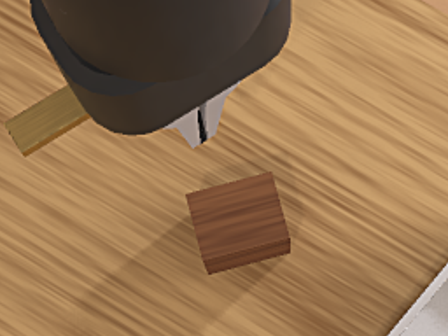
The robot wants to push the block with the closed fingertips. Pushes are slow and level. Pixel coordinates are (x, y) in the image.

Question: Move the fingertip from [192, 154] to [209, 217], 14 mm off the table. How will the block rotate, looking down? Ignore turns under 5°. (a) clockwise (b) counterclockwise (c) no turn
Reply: b
